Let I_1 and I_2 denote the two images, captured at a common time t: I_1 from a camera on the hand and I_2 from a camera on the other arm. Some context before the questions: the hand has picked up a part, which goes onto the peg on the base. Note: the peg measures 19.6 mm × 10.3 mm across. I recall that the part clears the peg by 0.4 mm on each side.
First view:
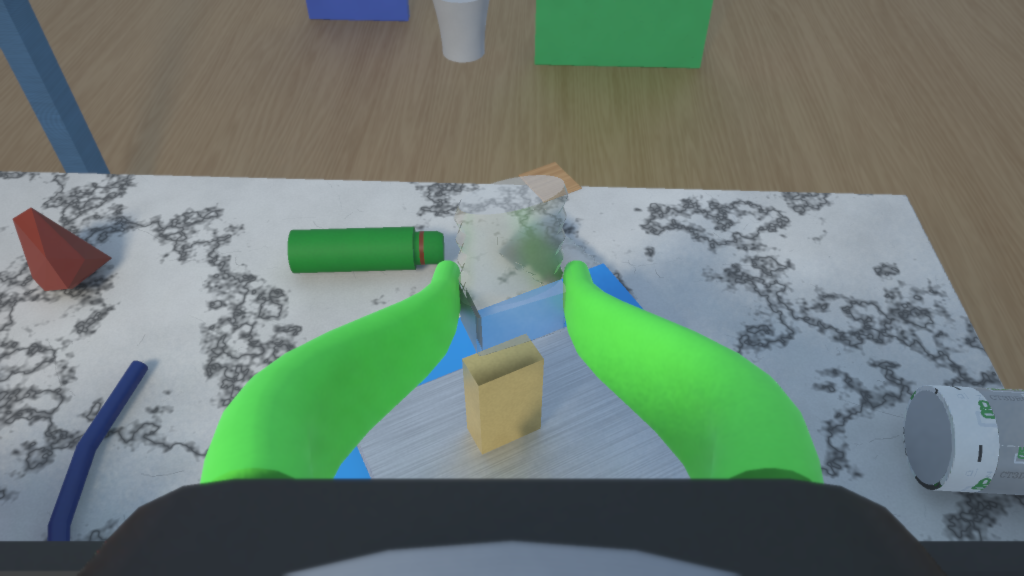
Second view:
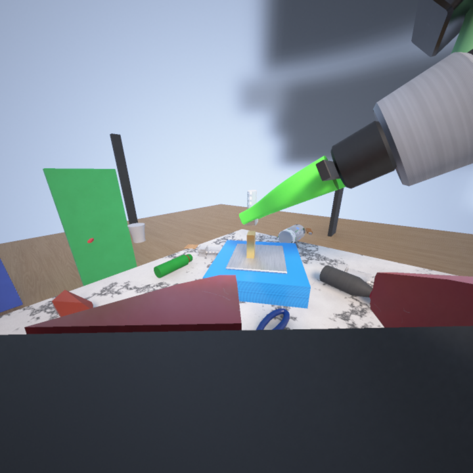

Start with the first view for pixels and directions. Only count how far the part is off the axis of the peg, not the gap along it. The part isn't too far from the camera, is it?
Yes, it is.

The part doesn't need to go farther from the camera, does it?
No, it doesn't.

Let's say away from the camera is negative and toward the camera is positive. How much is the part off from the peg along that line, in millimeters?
-1 mm

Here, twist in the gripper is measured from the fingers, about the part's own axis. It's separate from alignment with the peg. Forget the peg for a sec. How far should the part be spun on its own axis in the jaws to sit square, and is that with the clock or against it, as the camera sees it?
22 degrees with the clock

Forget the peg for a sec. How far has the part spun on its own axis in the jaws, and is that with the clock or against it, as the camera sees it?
22 degrees against the clock

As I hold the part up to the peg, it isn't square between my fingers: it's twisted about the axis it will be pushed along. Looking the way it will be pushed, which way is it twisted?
Counterclockwise

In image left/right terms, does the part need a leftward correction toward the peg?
Yes

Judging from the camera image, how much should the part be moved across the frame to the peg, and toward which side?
2 mm toward the left

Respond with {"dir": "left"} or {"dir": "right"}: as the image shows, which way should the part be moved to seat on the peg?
{"dir": "left"}

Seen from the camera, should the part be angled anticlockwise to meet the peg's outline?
Yes
